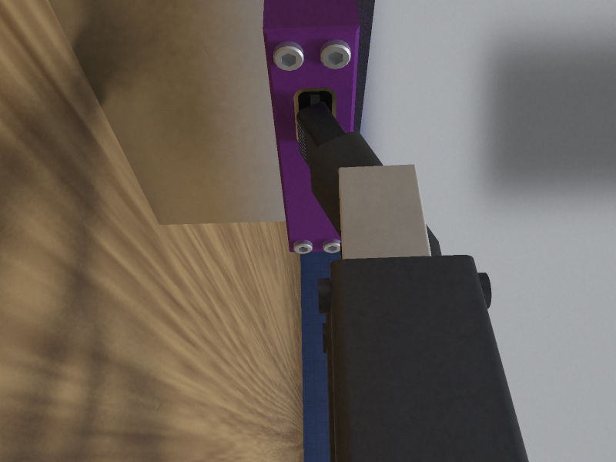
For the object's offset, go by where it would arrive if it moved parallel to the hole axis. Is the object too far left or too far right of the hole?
left
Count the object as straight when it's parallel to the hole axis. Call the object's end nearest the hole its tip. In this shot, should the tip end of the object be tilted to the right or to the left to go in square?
It should be tilted to the right.
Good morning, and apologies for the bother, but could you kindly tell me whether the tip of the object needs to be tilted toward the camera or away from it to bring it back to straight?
Away
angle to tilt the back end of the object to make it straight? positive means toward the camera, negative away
+4.2°
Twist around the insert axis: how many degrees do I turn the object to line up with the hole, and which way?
1.8°, clockwise
